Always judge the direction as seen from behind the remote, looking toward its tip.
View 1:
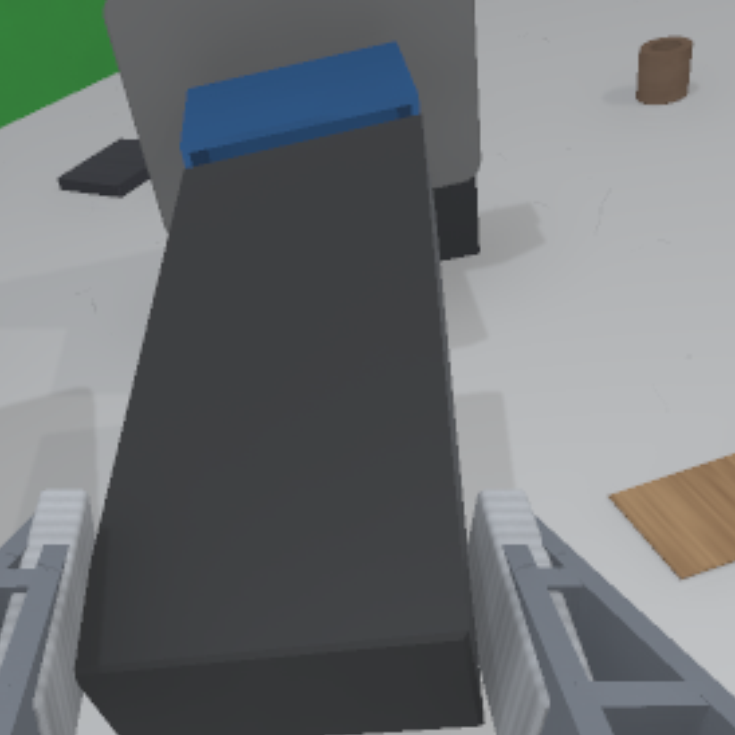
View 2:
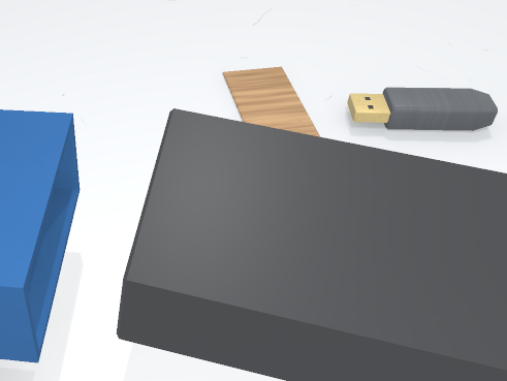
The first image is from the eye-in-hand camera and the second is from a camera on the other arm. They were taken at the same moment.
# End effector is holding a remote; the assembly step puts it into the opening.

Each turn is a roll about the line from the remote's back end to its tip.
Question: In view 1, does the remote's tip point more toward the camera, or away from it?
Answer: Away

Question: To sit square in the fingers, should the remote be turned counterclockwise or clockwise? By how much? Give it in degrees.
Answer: Clockwise, 16°

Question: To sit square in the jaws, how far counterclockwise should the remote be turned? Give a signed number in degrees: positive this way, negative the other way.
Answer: -16
